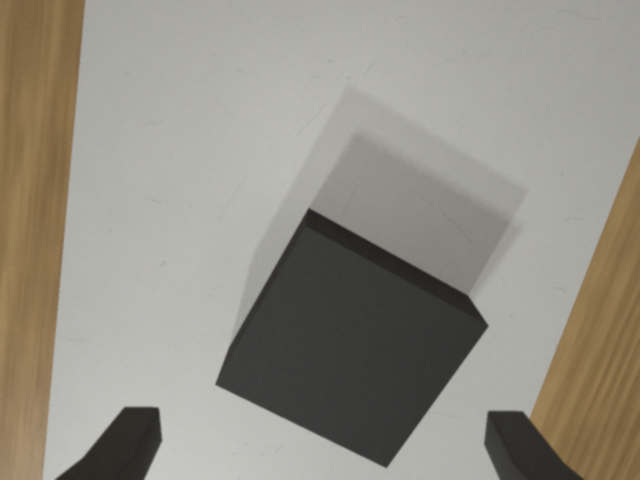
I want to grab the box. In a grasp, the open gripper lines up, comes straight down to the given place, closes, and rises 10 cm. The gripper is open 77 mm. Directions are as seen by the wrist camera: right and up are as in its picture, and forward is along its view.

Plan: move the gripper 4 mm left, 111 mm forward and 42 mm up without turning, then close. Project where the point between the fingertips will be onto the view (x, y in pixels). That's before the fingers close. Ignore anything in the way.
(312, 244)

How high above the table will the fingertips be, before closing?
23 mm

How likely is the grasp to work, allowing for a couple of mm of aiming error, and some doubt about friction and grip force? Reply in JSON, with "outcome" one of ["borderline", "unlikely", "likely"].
{"outcome": "unlikely"}

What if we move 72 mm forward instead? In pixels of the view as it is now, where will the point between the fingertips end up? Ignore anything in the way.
(321, 358)

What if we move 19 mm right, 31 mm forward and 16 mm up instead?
(385, 334)

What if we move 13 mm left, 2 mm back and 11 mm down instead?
(266, 479)

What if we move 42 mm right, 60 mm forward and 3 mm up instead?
(442, 356)

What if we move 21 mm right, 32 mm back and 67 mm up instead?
(445, 110)
